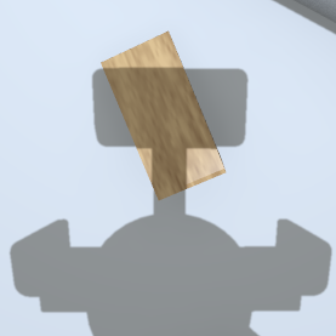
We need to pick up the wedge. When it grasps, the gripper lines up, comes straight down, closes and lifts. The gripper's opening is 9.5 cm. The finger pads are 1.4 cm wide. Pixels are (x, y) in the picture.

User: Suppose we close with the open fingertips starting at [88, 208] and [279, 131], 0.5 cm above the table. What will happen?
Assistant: It's held firmly, and lifts cleanly.
